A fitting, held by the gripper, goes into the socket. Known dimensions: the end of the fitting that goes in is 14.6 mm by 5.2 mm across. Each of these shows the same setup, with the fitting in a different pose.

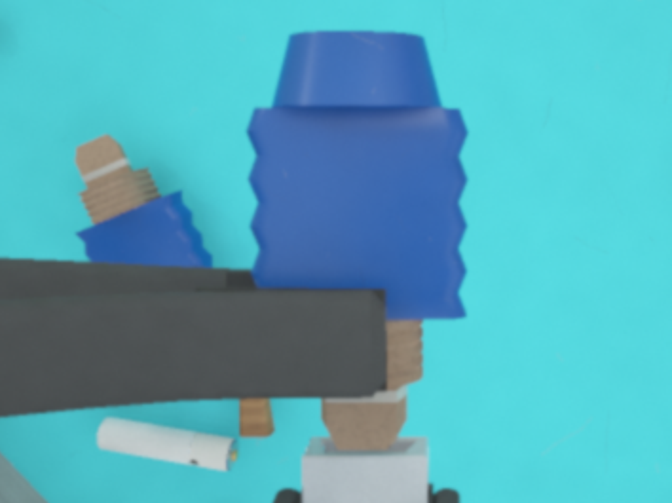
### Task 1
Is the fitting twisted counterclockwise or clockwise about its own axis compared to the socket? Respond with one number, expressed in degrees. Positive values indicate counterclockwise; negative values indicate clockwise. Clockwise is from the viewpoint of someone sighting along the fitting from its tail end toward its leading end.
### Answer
+1
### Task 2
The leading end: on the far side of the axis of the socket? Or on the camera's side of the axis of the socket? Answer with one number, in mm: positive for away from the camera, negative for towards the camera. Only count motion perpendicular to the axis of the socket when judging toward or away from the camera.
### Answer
-5.9
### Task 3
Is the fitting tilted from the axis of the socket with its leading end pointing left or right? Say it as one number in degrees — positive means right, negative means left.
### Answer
0
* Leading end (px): (363, 445)
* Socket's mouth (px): (367, 445)

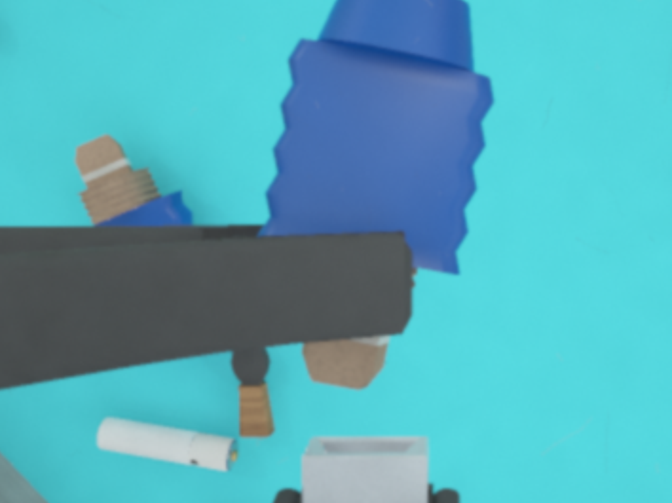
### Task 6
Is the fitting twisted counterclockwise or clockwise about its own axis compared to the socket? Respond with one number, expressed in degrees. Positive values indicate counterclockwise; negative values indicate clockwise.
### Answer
+1
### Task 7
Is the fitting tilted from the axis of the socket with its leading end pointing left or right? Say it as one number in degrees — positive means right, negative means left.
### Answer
-11
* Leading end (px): (337, 383)
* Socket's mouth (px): (367, 445)

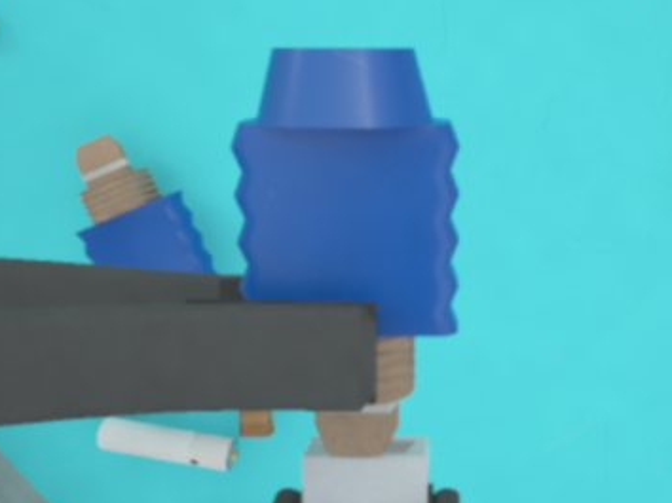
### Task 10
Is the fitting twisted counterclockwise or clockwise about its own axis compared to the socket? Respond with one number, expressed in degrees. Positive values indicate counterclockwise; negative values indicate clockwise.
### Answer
0
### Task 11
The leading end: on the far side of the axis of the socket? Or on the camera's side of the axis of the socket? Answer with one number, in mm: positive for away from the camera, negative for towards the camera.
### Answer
-4.3
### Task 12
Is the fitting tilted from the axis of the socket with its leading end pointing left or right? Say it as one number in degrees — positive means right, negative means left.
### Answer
+1
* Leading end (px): (356, 451)
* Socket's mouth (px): (367, 445)

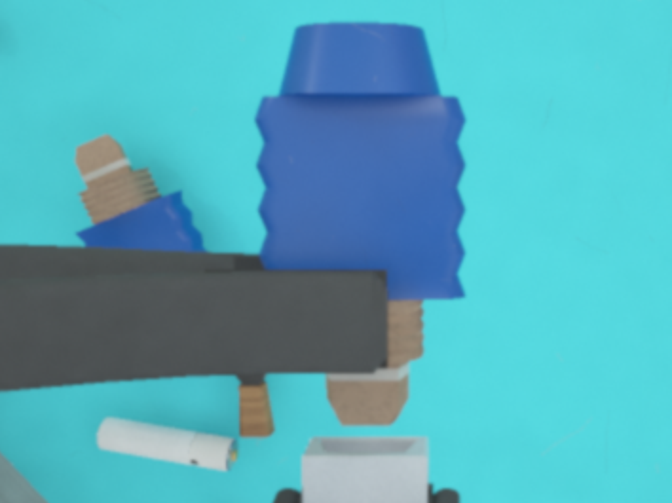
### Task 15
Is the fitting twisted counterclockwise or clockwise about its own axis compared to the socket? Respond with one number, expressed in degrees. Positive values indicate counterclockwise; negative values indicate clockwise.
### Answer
0
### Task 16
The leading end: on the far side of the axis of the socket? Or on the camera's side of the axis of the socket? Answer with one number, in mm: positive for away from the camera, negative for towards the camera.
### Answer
0.0
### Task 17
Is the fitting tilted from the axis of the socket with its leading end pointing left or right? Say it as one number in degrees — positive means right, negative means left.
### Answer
0
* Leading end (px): (366, 422)
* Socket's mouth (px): (367, 445)

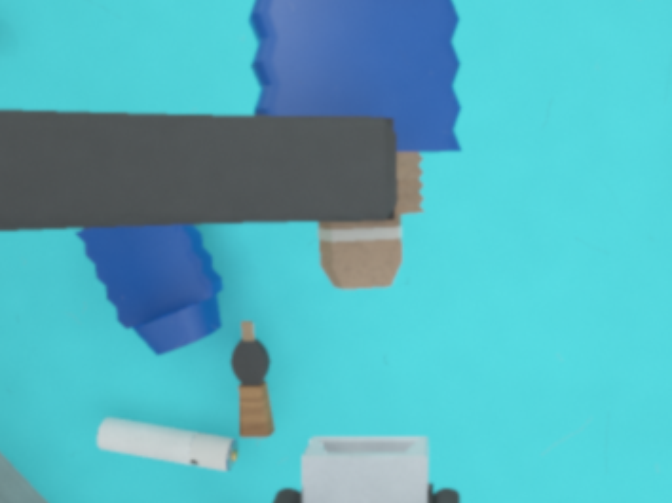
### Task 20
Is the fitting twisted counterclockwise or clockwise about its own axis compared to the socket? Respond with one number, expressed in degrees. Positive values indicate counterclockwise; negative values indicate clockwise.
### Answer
+16
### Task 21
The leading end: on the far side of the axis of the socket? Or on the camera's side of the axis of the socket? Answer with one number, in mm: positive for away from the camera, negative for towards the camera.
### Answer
+3.0
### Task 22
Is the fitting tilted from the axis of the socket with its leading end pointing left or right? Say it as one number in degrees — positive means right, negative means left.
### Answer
+1
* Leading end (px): (365, 286)
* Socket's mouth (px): (367, 445)
